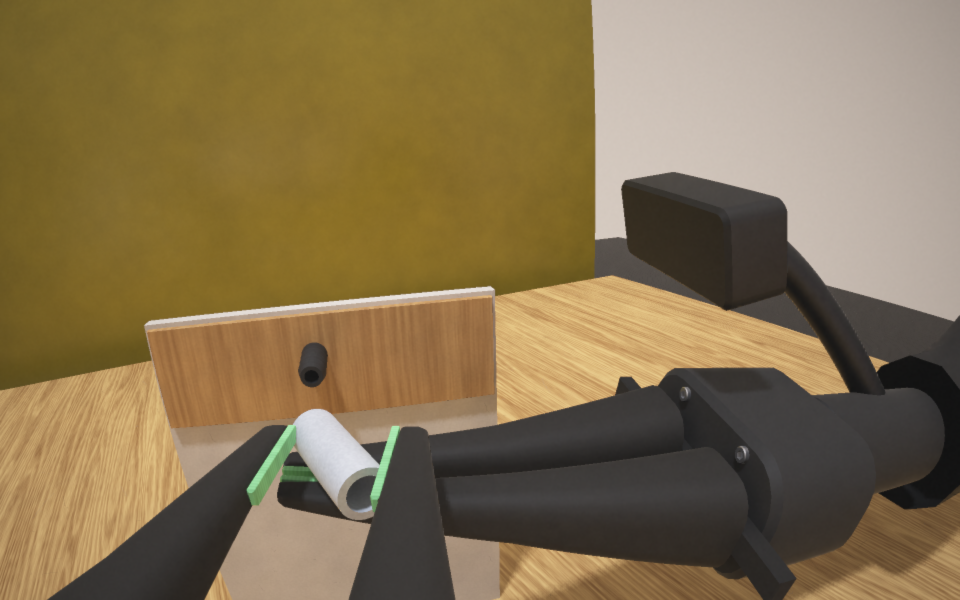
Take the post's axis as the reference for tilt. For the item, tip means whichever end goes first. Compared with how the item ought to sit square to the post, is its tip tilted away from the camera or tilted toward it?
Away from the camera
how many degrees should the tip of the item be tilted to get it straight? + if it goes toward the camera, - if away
+5°
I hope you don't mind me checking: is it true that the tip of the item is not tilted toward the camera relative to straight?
Yes
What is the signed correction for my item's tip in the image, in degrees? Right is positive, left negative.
22°
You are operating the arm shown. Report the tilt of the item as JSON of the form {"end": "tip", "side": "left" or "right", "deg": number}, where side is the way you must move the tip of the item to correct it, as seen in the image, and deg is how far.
{"end": "tip", "side": "right", "deg": 22}
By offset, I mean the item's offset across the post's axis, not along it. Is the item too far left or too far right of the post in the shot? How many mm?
Right, 2.4 mm
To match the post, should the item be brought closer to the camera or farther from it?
Closer
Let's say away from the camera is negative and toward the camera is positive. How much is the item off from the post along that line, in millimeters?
-4.9 mm
